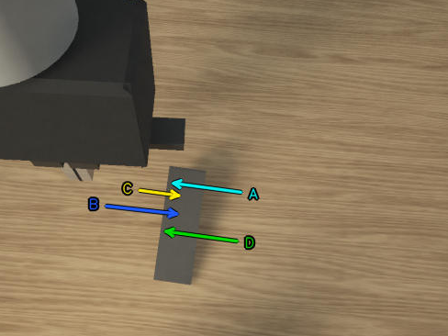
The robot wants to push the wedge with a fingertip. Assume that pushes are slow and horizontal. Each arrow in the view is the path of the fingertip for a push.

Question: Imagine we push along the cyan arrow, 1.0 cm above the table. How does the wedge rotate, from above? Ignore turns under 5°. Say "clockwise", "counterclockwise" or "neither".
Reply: counterclockwise

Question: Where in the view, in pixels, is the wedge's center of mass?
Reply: [182, 213]

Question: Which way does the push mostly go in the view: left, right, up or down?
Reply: left

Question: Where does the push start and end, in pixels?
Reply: From [240, 192] to [173, 183]
